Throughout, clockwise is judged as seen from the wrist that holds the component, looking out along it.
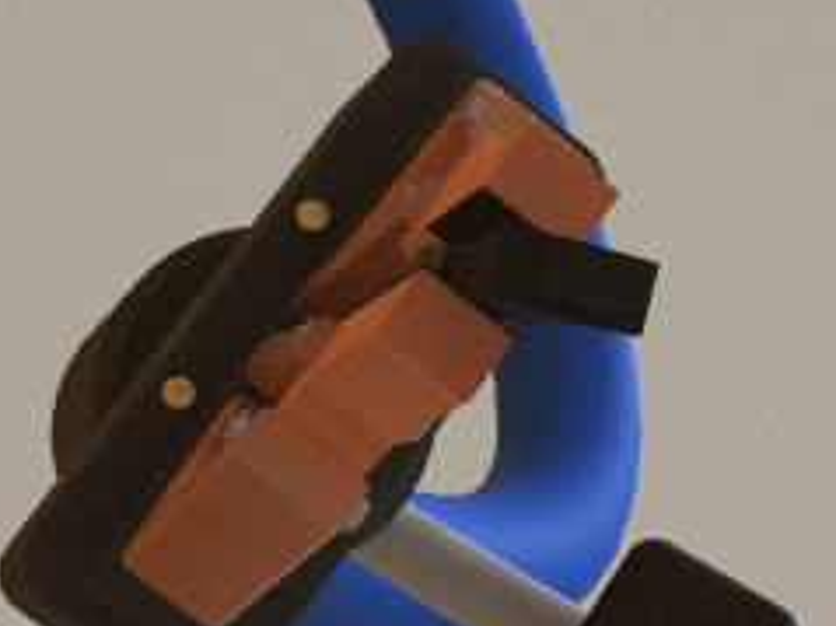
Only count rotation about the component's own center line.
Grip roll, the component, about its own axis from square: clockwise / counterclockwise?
Clockwise
